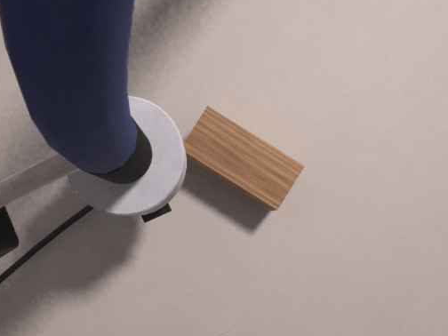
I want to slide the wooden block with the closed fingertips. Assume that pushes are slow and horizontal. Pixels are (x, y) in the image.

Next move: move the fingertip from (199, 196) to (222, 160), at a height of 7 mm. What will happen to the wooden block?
It slides, and turns clockwise by about 30° (seen from above).

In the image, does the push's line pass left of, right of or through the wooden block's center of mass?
Left of it

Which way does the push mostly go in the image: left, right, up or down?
up
